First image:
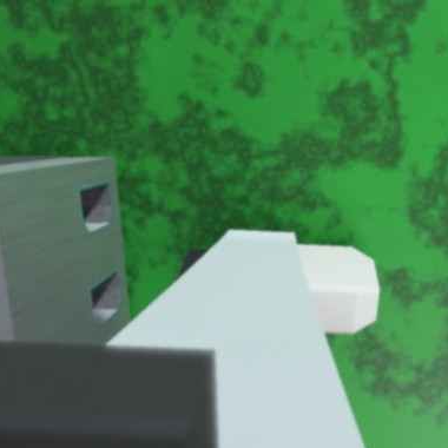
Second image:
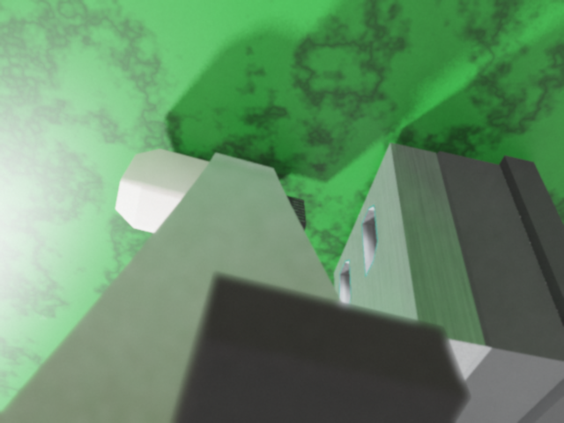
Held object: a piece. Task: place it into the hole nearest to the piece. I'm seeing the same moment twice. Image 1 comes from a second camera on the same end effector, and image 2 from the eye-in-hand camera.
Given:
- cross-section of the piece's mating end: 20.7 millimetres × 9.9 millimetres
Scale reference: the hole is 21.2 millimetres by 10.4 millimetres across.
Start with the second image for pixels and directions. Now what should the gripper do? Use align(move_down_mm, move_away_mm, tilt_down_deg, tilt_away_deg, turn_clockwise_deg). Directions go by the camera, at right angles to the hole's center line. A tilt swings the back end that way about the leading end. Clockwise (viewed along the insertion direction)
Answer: align(-1.1, -4.5, 3, 2, 13)
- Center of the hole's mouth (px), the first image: (107,298)
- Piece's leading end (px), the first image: (183,281)
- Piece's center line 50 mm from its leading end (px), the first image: (369,289)
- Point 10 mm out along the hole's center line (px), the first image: (145,298)
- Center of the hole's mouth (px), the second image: (369,236)
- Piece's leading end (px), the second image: (300,225)
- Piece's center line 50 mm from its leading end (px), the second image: (130,181)
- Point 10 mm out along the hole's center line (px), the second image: (336,229)
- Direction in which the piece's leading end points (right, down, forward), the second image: [0.96, 0.25, 0.14]
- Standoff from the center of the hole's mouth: 20 mm
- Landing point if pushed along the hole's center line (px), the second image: (364,239)
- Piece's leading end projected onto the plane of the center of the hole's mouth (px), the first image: (108,282)
